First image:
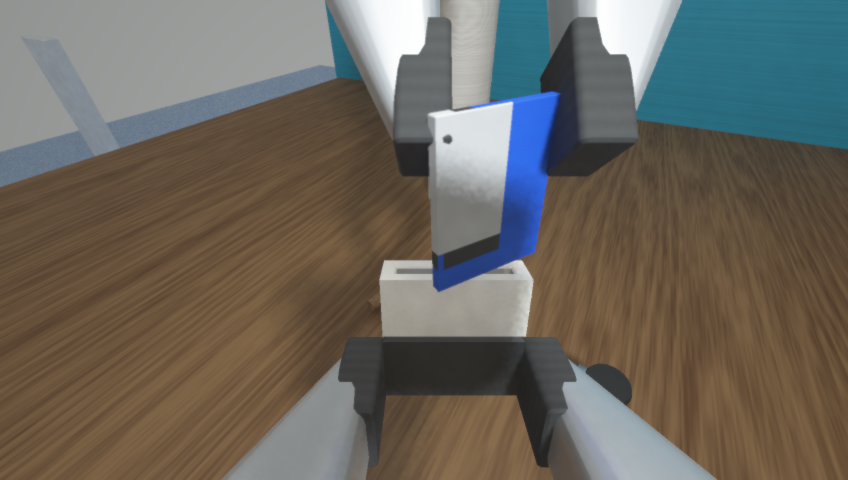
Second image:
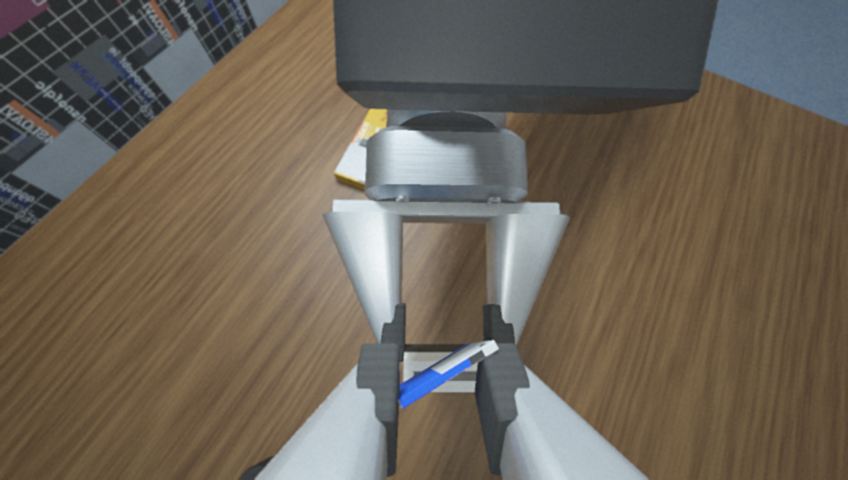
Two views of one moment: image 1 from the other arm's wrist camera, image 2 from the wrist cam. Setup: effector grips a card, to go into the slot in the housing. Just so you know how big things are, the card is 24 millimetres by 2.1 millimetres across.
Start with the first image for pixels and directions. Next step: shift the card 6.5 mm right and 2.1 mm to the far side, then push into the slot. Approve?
Not yet. That move goes the wrong way. Swing the card's rear end 11° to the far side, pivoting on its leading end. Roll it 29° clockwise, as seen from its rear end. Move the card 6.5 mm left and 2.1 mm to the far side. Then guide it straight in.
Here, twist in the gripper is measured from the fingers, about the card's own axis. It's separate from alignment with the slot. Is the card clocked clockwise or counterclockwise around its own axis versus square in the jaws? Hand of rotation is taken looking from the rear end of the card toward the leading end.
counterclockwise
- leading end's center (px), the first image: (486,269)
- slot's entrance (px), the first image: (454,269)
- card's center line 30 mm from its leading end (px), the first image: (498,116)
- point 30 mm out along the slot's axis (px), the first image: (460,120)
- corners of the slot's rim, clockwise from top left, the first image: (397,266), (511,266), (514,272), (396,272)
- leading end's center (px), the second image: (434,367)
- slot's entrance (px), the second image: (454,376)
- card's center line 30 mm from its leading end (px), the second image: (448,373)
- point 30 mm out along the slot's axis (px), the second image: (471,412)
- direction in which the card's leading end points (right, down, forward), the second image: [-0.07, 0.31, 0.95]
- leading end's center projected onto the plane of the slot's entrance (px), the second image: (434,366)
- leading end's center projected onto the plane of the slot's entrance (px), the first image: (486,276)
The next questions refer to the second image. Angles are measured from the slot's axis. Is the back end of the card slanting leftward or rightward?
It slants rightward.
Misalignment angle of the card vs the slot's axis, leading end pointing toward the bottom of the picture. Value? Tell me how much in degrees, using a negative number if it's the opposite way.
+11
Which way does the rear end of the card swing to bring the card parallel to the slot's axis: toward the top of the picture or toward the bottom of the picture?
down
